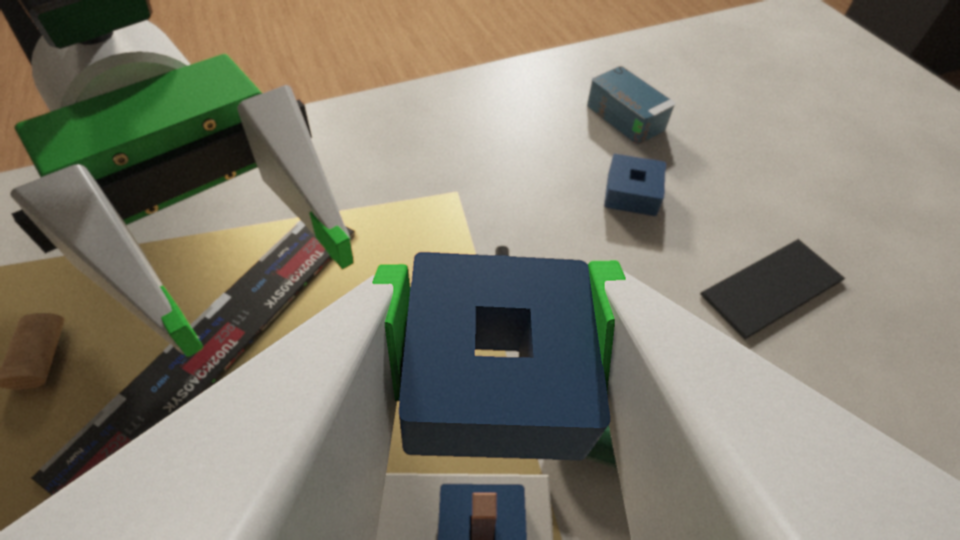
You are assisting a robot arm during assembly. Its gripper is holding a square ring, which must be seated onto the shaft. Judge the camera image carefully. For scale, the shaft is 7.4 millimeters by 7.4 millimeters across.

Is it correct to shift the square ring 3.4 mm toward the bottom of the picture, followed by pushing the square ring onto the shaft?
No. Swing the square ring's back end 4° to the left, pivoting on its leading end. Then make that move, and guide it straight on.
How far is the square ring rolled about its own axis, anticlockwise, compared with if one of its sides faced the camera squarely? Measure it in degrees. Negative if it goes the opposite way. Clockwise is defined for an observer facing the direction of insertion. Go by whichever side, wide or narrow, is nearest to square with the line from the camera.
+12
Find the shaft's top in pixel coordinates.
[484, 505]
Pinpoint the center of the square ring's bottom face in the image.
[494, 373]
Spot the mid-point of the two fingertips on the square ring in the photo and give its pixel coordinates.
[498, 298]
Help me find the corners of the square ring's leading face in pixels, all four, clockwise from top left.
[415, 298], [570, 305], [587, 461], [401, 455]
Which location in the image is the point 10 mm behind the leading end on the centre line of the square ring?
[500, 347]
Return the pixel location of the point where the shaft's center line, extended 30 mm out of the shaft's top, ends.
[487, 476]
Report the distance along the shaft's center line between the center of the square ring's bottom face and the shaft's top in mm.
Unclear from nearly end-on: roughly 67 to 87 mm. A look from the side would help.
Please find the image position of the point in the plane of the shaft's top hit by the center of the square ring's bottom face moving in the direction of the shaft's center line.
[484, 493]
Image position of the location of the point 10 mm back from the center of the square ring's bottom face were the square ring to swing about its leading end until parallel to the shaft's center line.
[496, 347]
